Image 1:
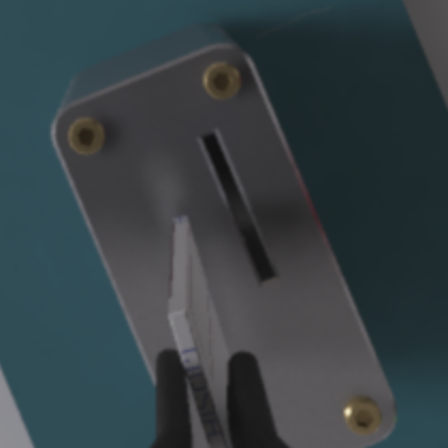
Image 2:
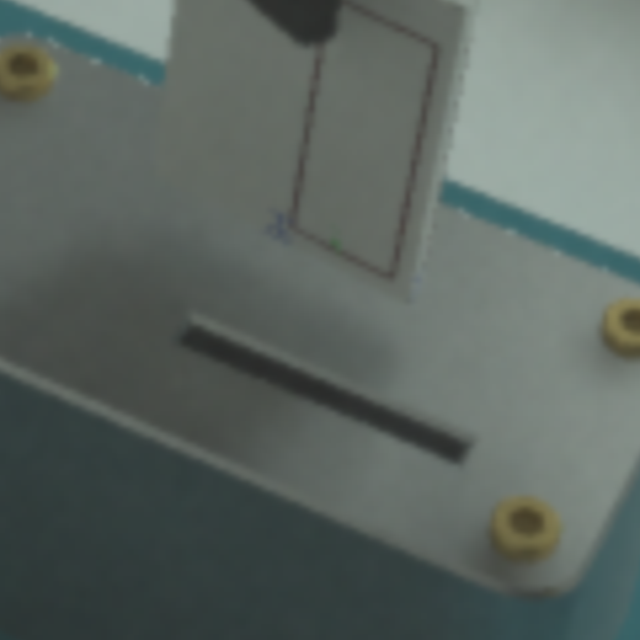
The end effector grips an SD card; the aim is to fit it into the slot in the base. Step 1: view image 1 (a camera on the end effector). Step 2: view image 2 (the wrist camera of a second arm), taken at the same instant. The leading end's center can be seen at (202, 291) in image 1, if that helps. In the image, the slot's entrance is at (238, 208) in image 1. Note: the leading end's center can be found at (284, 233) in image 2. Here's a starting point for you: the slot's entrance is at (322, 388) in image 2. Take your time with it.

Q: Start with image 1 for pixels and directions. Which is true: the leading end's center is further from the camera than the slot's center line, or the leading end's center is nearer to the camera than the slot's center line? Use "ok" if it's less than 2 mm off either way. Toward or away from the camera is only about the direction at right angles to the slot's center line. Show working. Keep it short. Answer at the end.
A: Image 1: leading end at (202, 291), slot at (238, 208)
Image 2: leading end at (284, 233), slot at (322, 388)
Let g be the gap along the axis, d the offset away from image 1's camera, and s the offset to the right in image 1
s ≈ -8.7 mm
In image 1 it looks 9.5 mm out along the axis: 0.31 g + 0.95 d + 0.09 s = 9.5
In image 2 it looks 11.8 mm out along the axis: 0.62 g + 0.33 d - 0.71 s = 11.8
Solving: g = 4.0 mm, d = 9.5 mm
Answer: further
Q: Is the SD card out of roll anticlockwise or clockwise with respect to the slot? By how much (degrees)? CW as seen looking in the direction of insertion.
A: clockwise, 6 deg
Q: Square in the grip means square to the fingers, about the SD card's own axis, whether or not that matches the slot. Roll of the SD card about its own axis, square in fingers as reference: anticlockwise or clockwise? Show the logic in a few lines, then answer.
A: Across its leading end, its midline runs from (196, 293) to (209, 290)
Square in the fingers, that would run from (195, 291) to (209, 292)
So it's rolled about 17° anticlockwise
Answer: anticlockwise
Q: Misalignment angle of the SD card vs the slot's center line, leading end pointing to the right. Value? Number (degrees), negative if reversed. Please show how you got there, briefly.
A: Leading end at (202, 291)
30 mm back along its center line: (206, 401)
If it were straight, that would be at (222, 393)
The difference has a component of 17.5 px to the left
At about 8.52 px/mm, that's 17.5 / 8.52 = 2.1 mm
Its back end leans asin(2.1 / 30) = 4° that way, so its leading end points to the right
Answer: 4
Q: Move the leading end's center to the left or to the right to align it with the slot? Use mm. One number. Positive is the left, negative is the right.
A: -8.7
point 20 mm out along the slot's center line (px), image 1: (256, 254)
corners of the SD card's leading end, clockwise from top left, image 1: (173, 218), (186, 214), (232, 365), (218, 368)
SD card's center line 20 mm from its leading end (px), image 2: (313, 52)
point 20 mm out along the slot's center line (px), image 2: (348, 225)
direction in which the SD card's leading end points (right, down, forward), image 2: [-0.05, 0.70, 0.71]
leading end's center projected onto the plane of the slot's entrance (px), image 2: (280, 263)
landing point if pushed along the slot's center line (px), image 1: (200, 281)
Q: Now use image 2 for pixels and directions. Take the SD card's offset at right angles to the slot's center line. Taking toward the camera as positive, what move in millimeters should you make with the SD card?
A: 12.0 mm
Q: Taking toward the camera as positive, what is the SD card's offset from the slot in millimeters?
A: -12.0 mm
